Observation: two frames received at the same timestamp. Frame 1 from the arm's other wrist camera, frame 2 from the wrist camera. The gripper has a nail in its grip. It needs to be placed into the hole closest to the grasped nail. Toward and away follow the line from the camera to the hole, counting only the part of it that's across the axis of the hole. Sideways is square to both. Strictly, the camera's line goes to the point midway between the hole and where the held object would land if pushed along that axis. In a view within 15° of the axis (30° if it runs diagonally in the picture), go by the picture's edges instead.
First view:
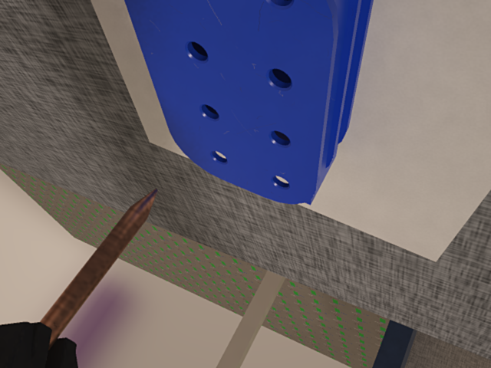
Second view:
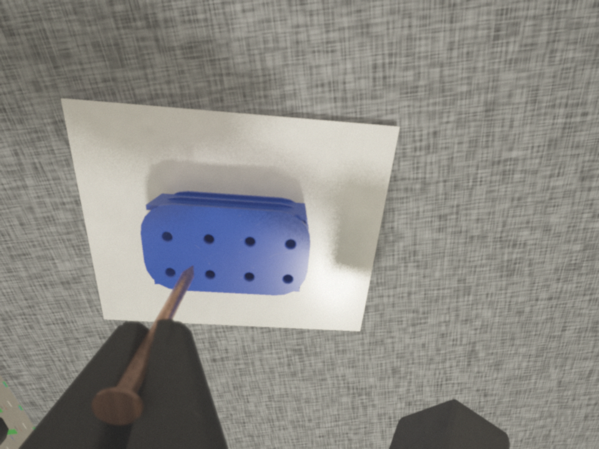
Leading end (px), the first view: (156, 189)
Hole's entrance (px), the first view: (209, 113)
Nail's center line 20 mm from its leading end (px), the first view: (110, 249)
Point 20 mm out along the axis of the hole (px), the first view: (173, 162)
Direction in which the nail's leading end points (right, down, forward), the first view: [0.48, -0.74, 0.47]
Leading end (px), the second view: (192, 266)
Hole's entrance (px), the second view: (208, 239)
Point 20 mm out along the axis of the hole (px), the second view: (198, 255)
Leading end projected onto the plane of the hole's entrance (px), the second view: (208, 240)
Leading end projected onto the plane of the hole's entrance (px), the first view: (211, 114)
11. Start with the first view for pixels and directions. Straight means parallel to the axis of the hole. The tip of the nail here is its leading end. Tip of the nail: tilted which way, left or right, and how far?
2° to the right
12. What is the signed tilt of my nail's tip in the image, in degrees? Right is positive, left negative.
2°
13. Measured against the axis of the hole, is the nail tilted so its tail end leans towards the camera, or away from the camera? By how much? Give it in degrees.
2° towards
